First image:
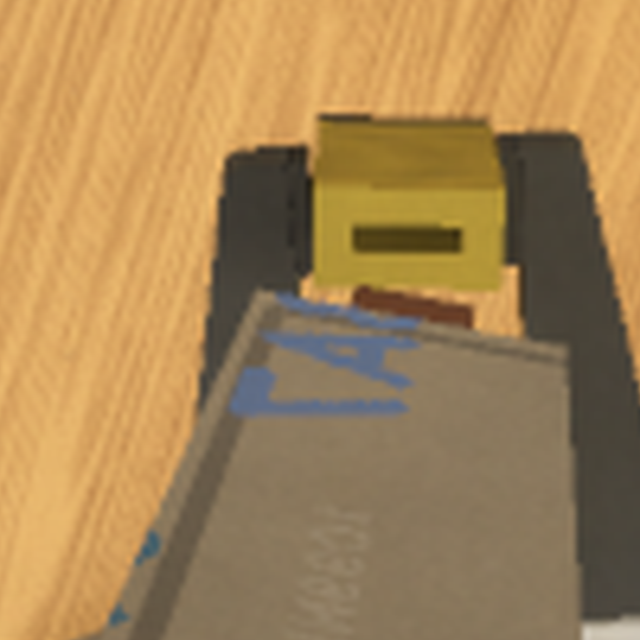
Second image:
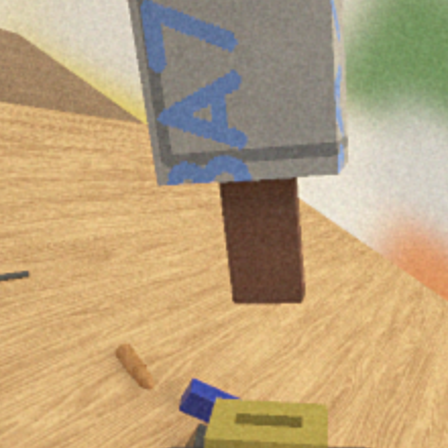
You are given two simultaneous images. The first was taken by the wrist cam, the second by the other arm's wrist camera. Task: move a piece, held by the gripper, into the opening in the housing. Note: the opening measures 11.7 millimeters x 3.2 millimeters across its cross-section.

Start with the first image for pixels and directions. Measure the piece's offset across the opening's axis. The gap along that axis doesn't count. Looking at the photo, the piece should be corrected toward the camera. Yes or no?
No
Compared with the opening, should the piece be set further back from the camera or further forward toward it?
Further back
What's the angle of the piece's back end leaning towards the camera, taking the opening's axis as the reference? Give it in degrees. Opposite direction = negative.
4
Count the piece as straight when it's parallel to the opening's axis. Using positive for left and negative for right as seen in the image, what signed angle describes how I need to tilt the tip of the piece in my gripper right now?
6°
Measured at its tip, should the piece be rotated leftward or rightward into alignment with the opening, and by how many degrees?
Leftward, 6°
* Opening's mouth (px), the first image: (408, 239)
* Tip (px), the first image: (412, 308)
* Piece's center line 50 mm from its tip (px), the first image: (361, 582)
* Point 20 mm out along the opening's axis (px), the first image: (414, 321)
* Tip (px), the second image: (269, 300)
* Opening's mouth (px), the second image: (268, 420)
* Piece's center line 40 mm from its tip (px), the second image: (243, 27)
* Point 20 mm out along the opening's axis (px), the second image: (269, 315)
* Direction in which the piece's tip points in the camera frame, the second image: [0.09, 0.94, 0.32]
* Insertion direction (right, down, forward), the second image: [-0.01, 0.92, 0.39]
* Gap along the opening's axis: 21.5 mm
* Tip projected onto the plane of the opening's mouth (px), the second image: (268, 413)
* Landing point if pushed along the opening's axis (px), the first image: (406, 221)
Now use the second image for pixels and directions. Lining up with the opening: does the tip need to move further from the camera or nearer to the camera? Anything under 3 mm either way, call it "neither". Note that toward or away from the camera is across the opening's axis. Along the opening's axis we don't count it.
neither
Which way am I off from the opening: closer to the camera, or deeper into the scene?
Deeper into the scene.
